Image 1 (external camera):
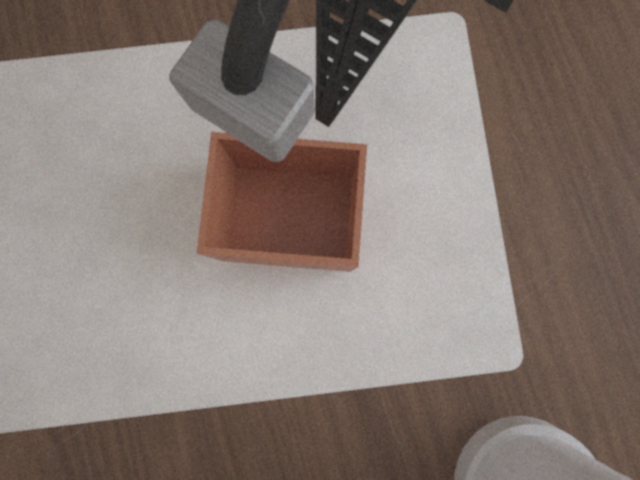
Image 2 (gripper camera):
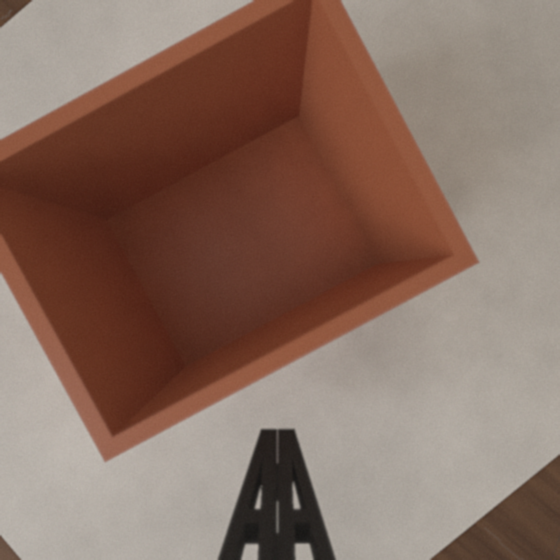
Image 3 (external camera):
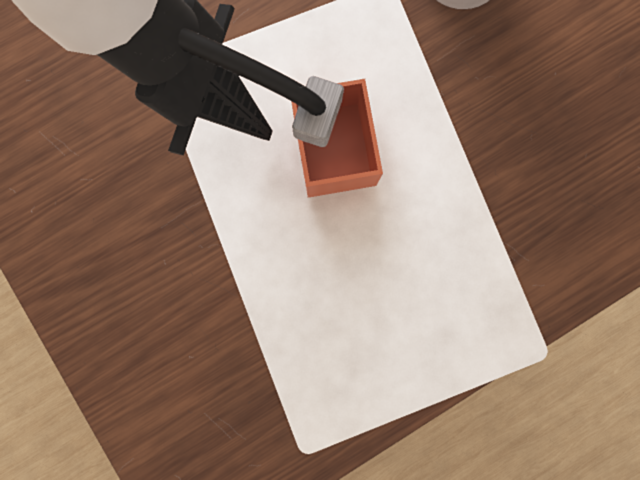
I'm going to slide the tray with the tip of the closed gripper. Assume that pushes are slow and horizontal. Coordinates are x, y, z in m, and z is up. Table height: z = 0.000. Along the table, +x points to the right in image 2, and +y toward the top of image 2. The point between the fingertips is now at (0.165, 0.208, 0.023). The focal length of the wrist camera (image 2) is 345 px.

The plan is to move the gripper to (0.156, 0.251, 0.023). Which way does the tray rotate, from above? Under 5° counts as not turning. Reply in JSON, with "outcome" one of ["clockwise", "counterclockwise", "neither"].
{"outcome": "neither"}

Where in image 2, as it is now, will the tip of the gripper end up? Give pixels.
(248, 304)

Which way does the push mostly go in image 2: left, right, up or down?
up
